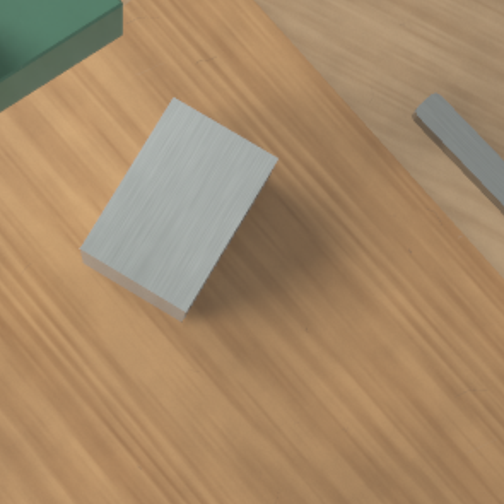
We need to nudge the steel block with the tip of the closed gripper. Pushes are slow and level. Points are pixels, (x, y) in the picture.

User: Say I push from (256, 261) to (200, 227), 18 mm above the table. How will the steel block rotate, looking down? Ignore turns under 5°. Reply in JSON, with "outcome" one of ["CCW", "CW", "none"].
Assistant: {"outcome": "none"}
